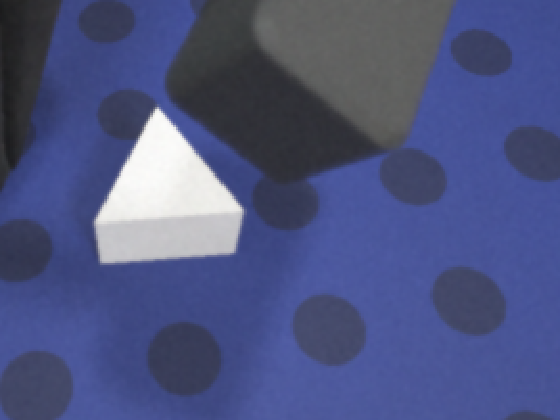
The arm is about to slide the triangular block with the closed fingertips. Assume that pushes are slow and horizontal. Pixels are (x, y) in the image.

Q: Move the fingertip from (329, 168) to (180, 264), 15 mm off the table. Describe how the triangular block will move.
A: It slides, and turns clockwise by about 70° (seen from above).

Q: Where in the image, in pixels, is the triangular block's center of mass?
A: (164, 201)

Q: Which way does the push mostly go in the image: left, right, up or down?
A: left
